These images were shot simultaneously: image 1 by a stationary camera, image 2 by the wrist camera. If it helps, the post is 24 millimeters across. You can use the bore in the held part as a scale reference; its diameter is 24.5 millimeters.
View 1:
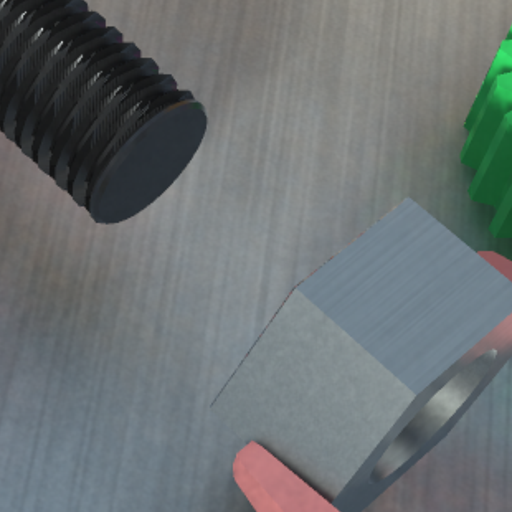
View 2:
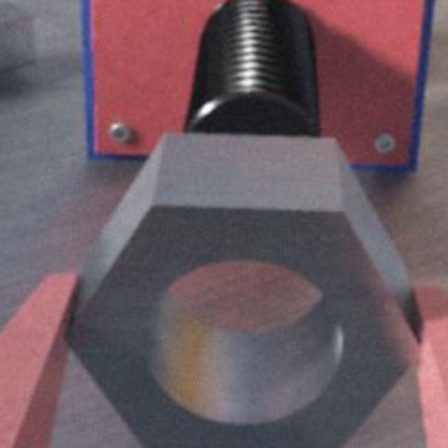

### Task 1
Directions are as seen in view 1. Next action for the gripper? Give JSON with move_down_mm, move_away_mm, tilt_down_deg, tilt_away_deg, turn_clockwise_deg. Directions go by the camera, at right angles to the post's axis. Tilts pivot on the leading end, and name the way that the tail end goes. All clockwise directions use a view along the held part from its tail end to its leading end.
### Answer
{"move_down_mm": 0.0, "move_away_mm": 0.0, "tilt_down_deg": 0, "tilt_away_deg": 0, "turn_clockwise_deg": 0}
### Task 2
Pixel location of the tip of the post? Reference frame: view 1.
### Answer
(153, 167)
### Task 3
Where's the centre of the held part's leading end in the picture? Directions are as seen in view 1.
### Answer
(319, 316)
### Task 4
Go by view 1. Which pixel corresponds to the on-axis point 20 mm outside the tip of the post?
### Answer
(251, 255)
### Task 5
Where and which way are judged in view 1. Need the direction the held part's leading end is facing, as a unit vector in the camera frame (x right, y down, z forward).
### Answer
[-0.65, -0.64, 0.41]
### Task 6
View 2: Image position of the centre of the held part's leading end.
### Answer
(245, 260)
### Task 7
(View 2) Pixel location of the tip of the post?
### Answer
(251, 157)
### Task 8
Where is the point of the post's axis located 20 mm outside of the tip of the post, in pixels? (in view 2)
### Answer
(248, 215)
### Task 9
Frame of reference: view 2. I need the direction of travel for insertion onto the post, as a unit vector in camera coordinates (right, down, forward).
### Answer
[0.04, -0.46, 0.89]
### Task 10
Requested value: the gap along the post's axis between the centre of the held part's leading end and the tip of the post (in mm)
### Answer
33 mm
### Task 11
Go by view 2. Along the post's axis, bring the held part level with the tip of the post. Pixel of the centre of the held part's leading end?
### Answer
(251, 157)
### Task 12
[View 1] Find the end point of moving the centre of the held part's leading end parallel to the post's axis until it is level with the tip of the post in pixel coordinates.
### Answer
(153, 166)
